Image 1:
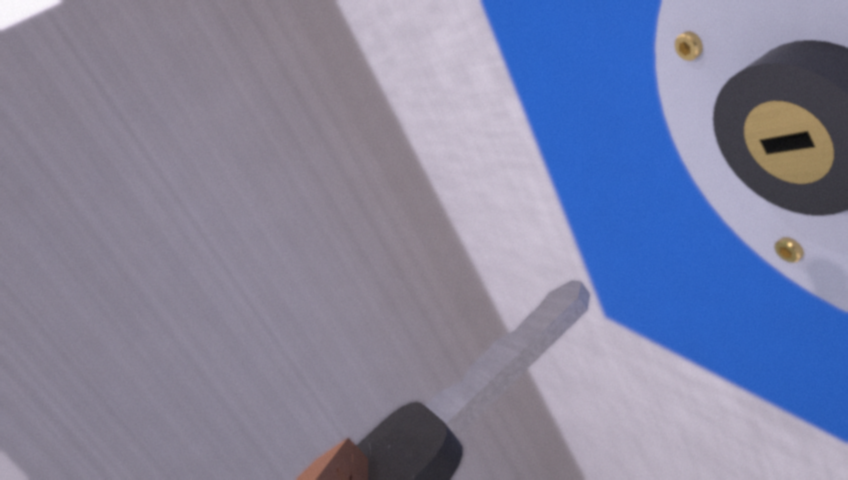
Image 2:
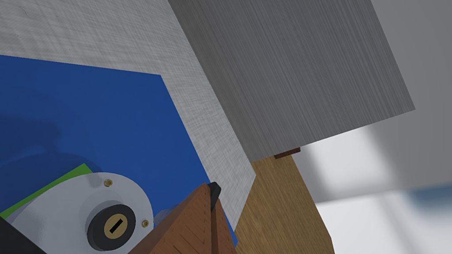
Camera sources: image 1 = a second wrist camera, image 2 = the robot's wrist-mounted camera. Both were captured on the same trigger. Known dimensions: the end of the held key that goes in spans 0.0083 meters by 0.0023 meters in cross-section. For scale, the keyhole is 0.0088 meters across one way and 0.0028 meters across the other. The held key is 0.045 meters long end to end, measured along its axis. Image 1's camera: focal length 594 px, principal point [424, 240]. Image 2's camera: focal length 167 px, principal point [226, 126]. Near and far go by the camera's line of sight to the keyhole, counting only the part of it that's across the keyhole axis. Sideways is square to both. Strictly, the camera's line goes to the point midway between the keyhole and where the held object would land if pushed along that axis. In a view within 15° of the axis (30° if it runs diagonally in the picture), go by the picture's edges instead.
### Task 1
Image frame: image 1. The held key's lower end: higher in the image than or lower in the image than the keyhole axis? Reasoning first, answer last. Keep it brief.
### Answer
Tip at [581, 286], keyhole at [786, 143]
Gap along the axis ≈ 41.1 mm
Pushed straight in, it lands at [783, 138]
Its miss has a component of 5.4 px up in the image
Scale that way ≈ 6.72 px/mm
Offset = 5.4 / 6.72 = 0.8 mm
Final answer: higher

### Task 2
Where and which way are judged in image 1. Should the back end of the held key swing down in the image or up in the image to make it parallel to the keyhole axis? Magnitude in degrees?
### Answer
up, 7 degrees
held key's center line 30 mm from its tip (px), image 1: [419, 440]
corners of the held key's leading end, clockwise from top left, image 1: [571, 279], [581, 280], [590, 293], [580, 292]
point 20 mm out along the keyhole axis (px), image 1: [693, 211]
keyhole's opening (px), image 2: [116, 225]
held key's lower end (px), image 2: [156, 217]
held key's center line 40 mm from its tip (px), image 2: [205, 200]
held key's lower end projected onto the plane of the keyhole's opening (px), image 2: [117, 226]
